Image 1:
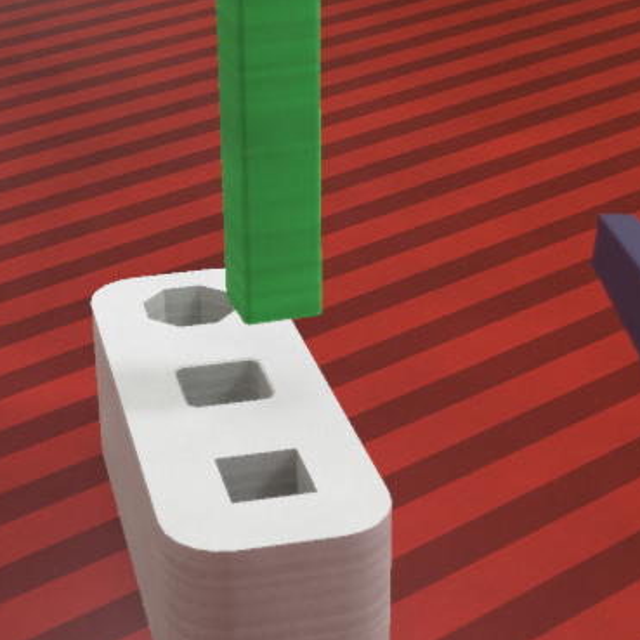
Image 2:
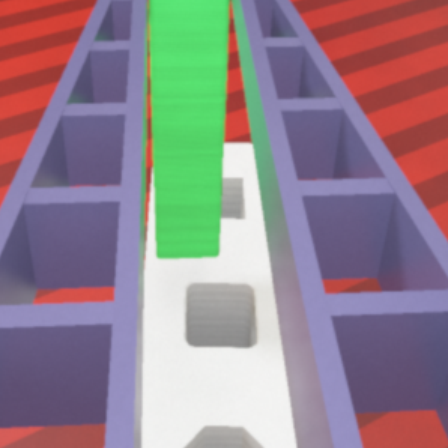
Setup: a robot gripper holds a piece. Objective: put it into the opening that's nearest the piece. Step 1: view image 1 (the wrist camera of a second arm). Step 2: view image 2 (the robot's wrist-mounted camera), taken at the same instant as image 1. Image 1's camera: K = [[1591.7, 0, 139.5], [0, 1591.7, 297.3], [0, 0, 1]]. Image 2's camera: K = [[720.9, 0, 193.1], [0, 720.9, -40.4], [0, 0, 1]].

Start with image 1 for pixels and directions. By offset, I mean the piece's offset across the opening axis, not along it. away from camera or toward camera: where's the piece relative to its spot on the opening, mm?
toward camera, 5.9 mm

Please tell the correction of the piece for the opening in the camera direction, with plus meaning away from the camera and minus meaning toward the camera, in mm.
+5.9 mm

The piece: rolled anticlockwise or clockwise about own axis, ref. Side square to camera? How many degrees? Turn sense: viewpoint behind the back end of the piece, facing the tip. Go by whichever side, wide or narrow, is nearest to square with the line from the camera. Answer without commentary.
15.9 degrees anticlockwise

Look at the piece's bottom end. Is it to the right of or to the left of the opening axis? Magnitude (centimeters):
1.01 cm right
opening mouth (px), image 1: (223, 381)
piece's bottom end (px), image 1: (273, 303)
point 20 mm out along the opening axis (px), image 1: (220, 290)
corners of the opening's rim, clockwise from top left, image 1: (173, 367), (256, 357), (276, 396), (189, 407)
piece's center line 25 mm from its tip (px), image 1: (270, 180)
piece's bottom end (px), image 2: (186, 231)
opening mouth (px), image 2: (220, 312)
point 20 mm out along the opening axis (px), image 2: (223, 259)
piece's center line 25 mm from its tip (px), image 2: (187, 156)
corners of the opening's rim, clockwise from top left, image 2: (186, 281), (253, 282), (258, 346), (185, 345)
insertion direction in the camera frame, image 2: [-0.01, 0.87, 0.50]
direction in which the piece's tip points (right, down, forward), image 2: [-0.01, 0.87, 0.50]
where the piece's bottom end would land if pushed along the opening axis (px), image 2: (186, 284)
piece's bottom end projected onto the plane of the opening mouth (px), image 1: (275, 394)
